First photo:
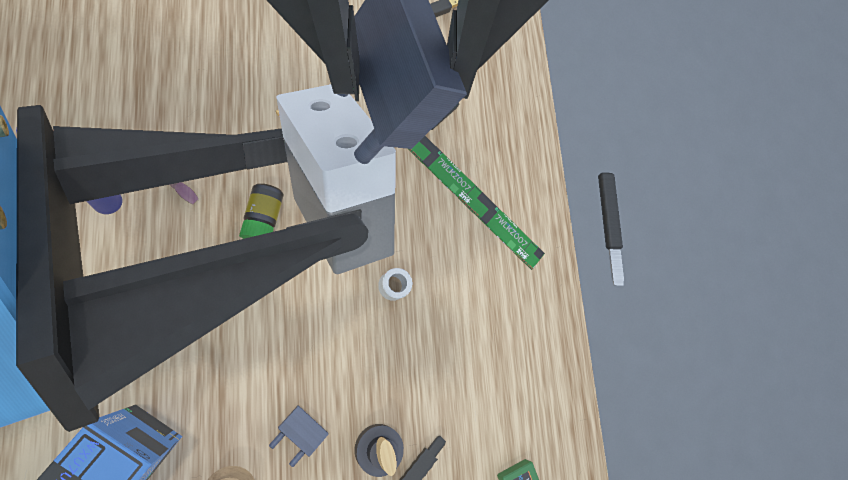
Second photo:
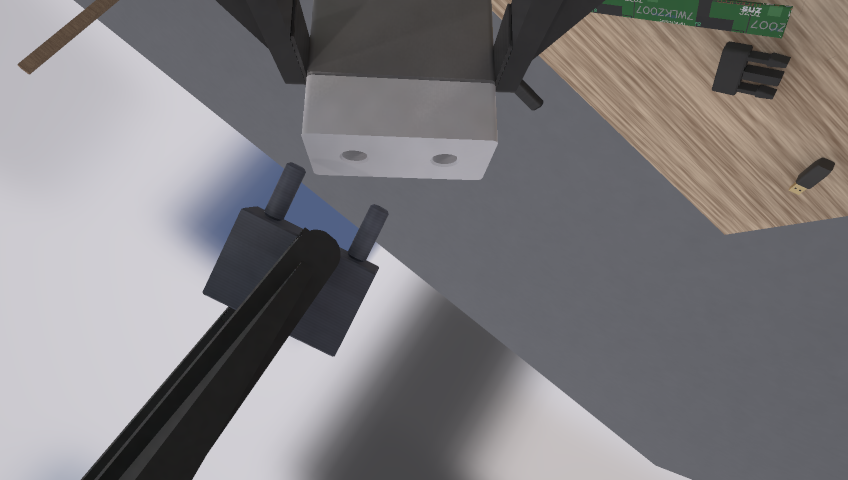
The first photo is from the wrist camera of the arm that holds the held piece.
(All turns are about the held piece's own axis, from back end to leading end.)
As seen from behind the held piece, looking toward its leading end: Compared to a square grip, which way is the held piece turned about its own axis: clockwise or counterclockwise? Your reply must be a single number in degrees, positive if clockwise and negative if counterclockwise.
-22
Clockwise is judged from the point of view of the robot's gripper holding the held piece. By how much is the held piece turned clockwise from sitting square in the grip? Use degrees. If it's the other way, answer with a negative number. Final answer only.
-22
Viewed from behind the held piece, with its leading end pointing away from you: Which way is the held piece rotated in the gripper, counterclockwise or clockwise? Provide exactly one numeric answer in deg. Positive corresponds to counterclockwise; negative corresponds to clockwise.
22
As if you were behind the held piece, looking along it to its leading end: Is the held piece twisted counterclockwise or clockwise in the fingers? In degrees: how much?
22° counterclockwise
